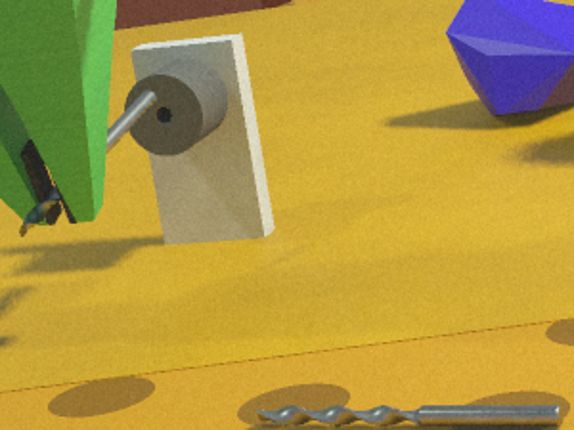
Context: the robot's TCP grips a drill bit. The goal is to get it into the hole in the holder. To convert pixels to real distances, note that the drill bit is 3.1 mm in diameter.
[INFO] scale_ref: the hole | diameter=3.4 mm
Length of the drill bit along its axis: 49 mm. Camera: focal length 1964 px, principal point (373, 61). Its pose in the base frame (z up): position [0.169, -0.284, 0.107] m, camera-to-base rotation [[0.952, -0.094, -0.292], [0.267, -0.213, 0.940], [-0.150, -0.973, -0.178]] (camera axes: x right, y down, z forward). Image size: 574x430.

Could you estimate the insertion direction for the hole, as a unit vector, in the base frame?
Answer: [0.00, 1.00, 0.00]
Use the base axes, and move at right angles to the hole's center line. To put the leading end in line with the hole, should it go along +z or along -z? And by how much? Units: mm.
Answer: 5.8 mm -z
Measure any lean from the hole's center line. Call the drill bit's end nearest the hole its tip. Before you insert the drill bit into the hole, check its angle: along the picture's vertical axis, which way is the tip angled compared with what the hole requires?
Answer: Up
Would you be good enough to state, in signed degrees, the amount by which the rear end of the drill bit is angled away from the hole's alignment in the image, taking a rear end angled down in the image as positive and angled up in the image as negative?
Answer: +17°
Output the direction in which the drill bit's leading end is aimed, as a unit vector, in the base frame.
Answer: [0.17, 0.95, 0.27]
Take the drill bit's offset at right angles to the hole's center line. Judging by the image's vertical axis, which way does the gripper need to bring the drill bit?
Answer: Down
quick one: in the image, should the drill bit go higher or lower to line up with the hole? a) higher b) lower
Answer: b
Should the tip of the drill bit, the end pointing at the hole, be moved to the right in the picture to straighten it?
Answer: No
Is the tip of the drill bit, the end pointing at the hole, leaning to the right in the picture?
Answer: Yes
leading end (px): (150, 96)
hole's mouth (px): (163, 115)
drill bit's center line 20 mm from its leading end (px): (101, 147)
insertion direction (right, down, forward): [0.27, -0.21, 0.94]
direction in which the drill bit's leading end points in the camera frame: [0.37, -0.48, 0.80]
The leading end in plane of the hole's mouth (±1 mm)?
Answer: no
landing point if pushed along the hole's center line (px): (165, 87)
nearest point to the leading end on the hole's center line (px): (148, 125)
